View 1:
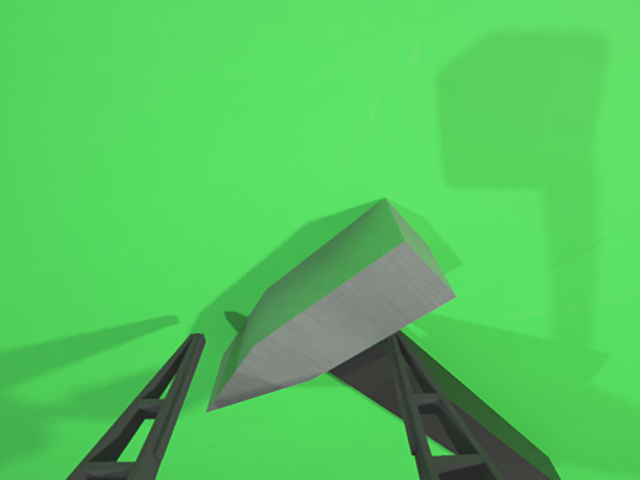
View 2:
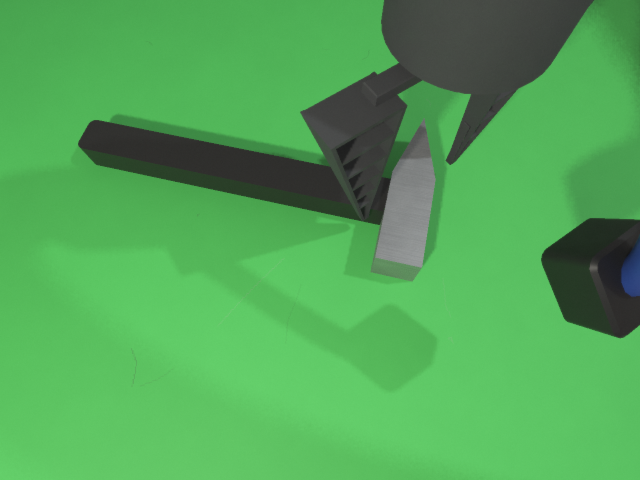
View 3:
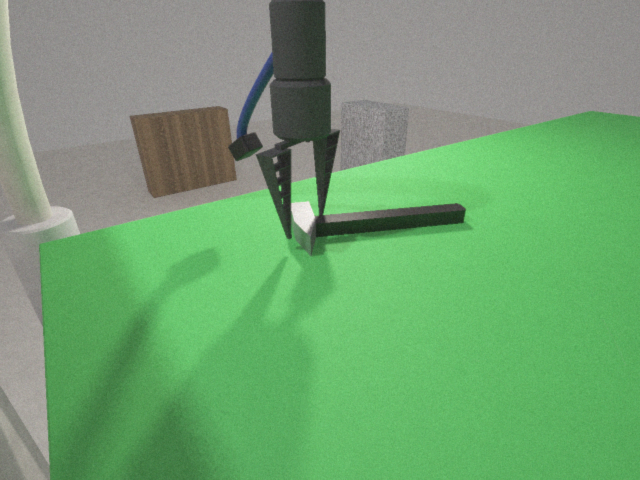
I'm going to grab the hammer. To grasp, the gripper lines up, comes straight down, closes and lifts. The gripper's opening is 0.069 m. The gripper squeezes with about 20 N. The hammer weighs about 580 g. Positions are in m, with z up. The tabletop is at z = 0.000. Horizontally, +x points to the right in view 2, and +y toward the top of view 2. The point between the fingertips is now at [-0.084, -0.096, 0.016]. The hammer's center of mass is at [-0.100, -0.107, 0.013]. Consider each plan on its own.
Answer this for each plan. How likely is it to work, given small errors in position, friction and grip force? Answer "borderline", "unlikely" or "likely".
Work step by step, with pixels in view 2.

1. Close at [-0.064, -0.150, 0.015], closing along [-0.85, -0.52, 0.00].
Open fingertips: [402, 294] and [491, 238]
Their height above the table: 0.015 m
Way in: clear.
Between the pads: nothing. They close 0.003 m to the side of it.
Answer: unlikely

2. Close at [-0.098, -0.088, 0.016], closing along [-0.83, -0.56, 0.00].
Open fingertips: [344, 203] and [425, 153]
Their height above the table: 0.016 m
Way in: a finger hits the hammer at [427, 140].
Answer: unlikely
